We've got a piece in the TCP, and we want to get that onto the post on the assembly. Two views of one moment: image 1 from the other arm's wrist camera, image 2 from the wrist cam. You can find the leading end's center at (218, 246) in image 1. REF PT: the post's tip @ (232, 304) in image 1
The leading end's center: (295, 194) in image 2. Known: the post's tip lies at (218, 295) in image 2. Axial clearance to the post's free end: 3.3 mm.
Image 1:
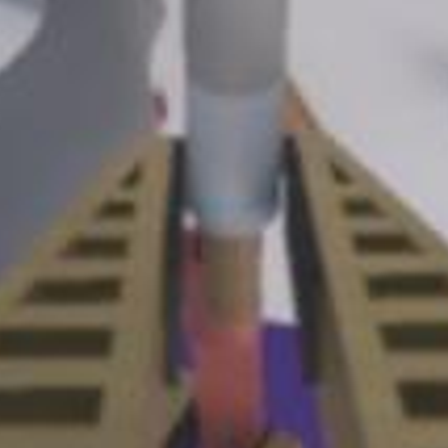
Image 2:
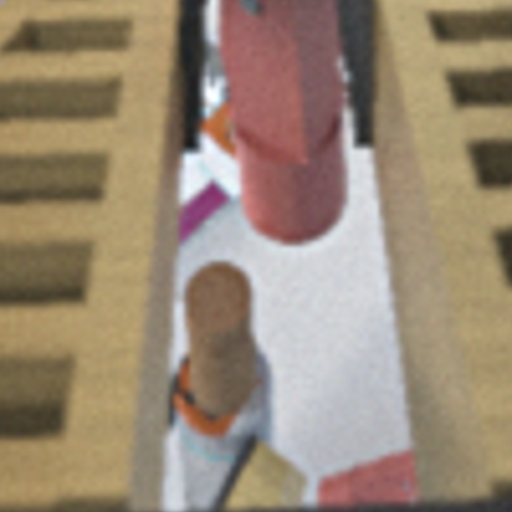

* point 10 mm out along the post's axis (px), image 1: (232, 348)
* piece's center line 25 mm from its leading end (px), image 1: (226, 348)
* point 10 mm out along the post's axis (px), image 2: (215, 249)
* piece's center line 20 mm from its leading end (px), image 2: (286, 94)
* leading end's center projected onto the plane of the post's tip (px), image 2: (295, 210)
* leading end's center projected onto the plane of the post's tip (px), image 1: (218, 232)
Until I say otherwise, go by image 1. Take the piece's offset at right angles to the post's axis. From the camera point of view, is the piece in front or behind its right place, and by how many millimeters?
Behind, 14 mm
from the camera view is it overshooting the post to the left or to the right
to the left
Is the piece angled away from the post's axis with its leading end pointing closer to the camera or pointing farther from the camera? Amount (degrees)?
1 degree farther
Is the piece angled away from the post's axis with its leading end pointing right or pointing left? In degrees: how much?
3 degrees left
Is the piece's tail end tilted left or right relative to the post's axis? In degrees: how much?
3 degrees right
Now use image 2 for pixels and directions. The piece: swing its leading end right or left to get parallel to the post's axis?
left
